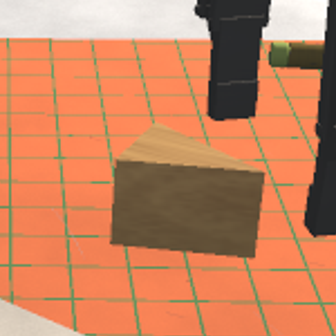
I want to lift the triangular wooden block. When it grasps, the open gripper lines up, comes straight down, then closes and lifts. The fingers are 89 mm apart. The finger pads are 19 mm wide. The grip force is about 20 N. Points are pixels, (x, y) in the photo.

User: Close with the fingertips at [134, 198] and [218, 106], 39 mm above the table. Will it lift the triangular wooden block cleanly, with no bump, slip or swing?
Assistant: No.
